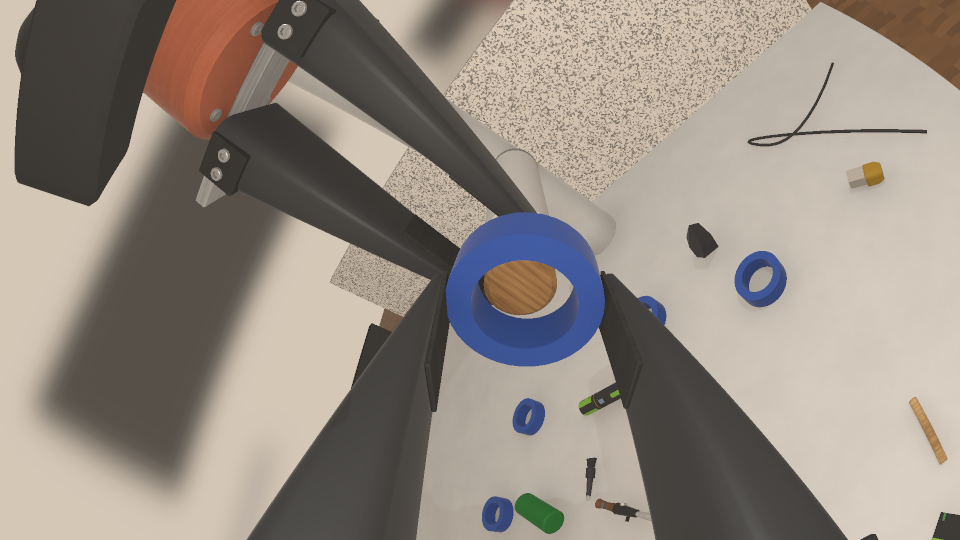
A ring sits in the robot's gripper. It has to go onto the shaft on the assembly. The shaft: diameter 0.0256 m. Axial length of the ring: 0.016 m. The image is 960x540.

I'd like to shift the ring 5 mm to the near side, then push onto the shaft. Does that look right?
Not yet. That move goes the wrong way. Swing the ring's tail end 4 degrees right, pivoting on its leading end. Move the ring 5 mm to the far side. Then slide it straight on.
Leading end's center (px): (526, 279)
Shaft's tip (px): (520, 288)
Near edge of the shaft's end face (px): (519, 261)
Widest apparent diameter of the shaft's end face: 63 px
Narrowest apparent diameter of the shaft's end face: 53 px
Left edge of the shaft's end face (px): (489, 290)
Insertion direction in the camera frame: [0.05, -0.51, 0.86]
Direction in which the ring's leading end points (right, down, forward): [0.12, -0.51, 0.85]
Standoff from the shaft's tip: 2 mm
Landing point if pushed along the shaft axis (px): (525, 277)
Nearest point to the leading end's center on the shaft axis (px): (520, 291)
